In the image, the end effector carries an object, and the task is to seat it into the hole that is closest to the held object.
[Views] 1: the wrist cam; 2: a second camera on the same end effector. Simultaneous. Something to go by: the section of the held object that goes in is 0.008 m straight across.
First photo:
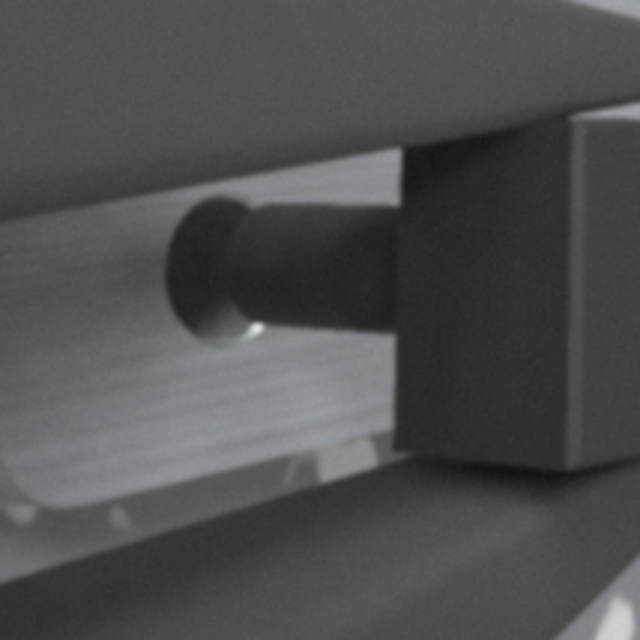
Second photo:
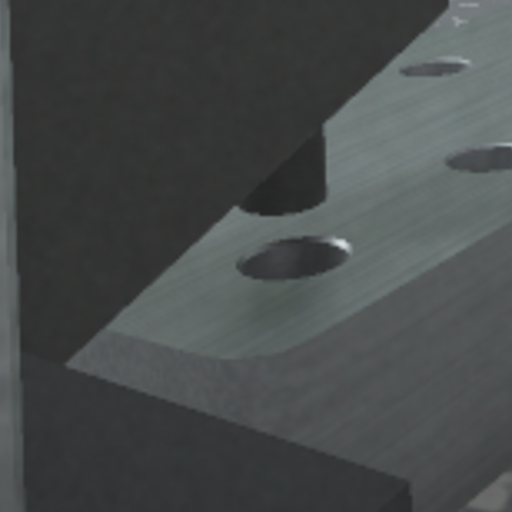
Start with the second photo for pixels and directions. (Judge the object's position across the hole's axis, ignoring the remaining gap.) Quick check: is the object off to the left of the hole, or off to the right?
It's off to the left.
